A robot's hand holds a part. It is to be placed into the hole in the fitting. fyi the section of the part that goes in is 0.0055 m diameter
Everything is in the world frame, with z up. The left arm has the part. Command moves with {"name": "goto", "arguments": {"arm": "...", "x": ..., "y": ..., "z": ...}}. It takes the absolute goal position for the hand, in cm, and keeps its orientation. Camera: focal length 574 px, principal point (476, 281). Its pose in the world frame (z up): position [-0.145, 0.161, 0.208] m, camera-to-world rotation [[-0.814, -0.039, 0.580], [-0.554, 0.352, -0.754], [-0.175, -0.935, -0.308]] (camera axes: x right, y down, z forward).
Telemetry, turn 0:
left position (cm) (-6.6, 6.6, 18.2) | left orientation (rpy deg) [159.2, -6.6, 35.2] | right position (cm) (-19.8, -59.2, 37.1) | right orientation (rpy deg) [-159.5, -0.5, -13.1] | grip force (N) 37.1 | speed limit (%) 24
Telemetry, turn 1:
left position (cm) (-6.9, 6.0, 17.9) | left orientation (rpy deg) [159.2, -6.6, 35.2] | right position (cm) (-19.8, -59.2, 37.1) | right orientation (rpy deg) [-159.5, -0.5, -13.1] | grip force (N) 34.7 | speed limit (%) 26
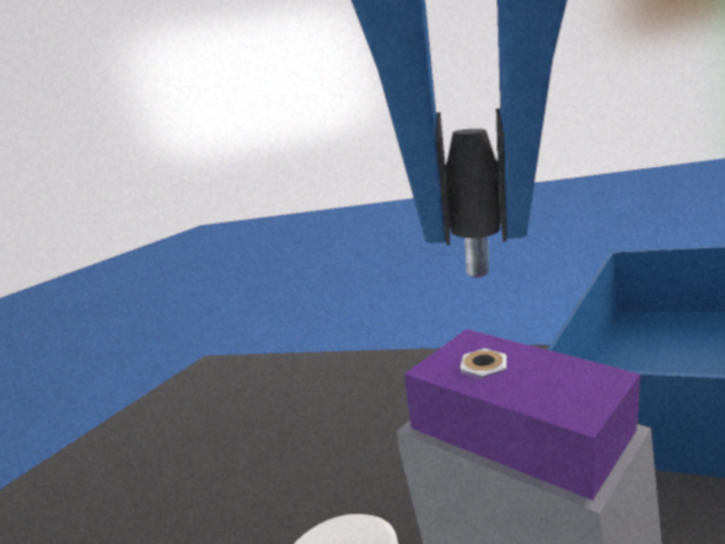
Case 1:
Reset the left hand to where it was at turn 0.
{"name": "goto", "arguments": {"arm": "left", "x": -6.6, "y": 6.6, "z": 18.2}}
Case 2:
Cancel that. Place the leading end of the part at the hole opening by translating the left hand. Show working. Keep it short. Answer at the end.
Now at (-6.9, 6.0, 17.9)
Move by (0.3, 0.0, -2.3)
x: -6.9 + 0.3 = -6.6
y: 6.0 + 0.0 = 6.0
z: 17.9 - 2.3 = 15.6
=> {"name": "goto", "arguments": {"arm": "left", "x": -6.6, "y": 6.0, "z": 15.6}}
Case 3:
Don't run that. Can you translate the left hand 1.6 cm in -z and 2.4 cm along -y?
{"name": "goto", "arguments": {"arm": "left", "x": -6.9, "y": 3.6, "z": 16.3}}
